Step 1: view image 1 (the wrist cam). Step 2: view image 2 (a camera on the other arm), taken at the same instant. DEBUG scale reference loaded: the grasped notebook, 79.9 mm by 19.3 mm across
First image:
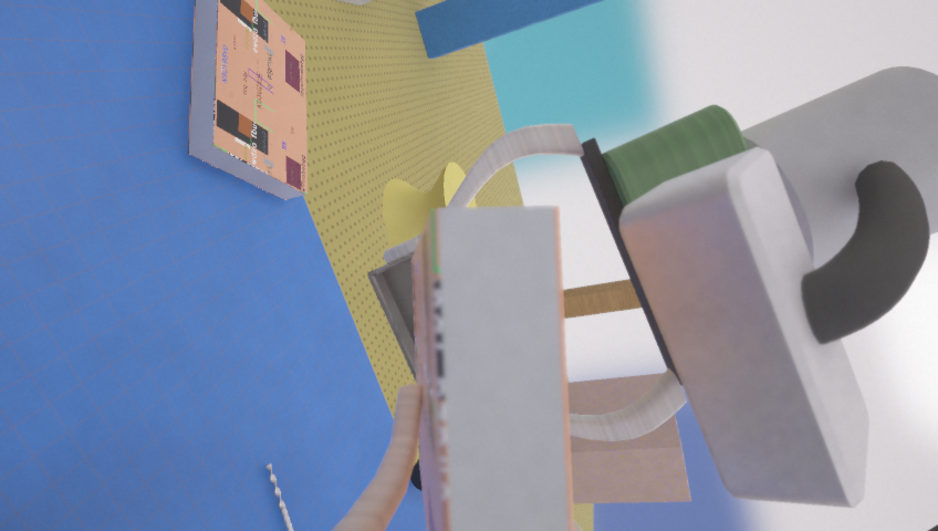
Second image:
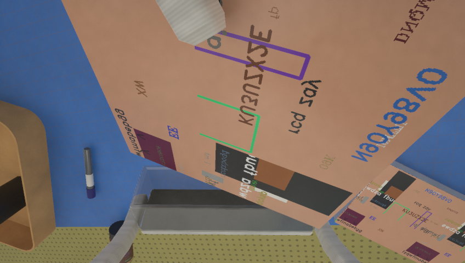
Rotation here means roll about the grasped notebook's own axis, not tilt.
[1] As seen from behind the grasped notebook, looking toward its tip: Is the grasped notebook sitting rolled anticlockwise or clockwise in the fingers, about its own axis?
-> anticlockwise

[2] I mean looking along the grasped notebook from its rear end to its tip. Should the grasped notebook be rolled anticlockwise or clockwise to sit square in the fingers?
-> clockwise

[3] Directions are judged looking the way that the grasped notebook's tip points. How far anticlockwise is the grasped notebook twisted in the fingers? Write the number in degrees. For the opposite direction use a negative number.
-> 4.2
